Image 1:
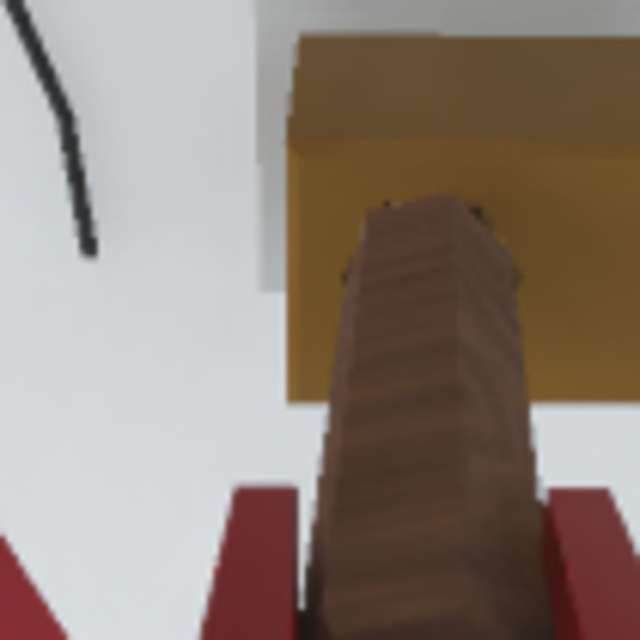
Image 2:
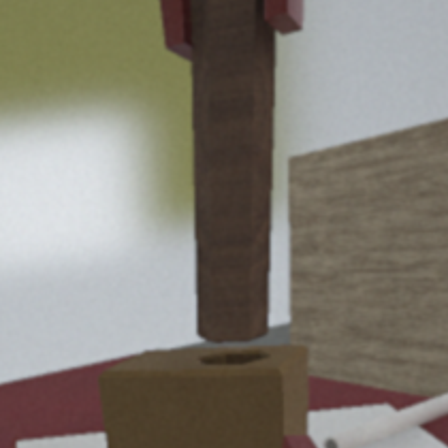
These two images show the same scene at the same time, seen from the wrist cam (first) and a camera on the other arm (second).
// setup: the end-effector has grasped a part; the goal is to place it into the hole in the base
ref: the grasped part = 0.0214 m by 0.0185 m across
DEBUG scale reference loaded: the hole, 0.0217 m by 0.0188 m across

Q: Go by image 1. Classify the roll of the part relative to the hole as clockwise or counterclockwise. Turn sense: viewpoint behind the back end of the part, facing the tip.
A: counterclockwise

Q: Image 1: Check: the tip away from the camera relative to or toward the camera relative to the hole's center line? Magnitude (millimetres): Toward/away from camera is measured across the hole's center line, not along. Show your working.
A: Image 1: tip at [426, 268], hole at [431, 278]
Image 2: tip at [232, 337], hole at [233, 357]
Let g be the gap along the axis, d the offset away from image 1's camera, and s the offset to the right in image 1
s ≈ -0.5 mm
In image 1 it looks -1.4 mm out along the axis: 0.35 g + 0.94 d = -1.4
In image 2 it looks 5.9 mm out along the axis: 0.98 g + 0.2 d + 0.03 s = 5.9
Solving: g = 6.9 mm, d = -4.0 mm
Answer: toward, 4.0 mm
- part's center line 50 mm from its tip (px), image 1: [424, 449]
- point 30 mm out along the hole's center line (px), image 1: [443, 372]
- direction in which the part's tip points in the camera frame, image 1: [0.07, -0.54, 0.84]
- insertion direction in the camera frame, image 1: [0.02, -0.54, 0.84]
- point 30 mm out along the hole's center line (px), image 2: [228, 255]
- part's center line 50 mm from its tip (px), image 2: [232, 151]
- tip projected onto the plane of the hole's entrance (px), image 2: [233, 359]
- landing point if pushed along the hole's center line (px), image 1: [424, 249]
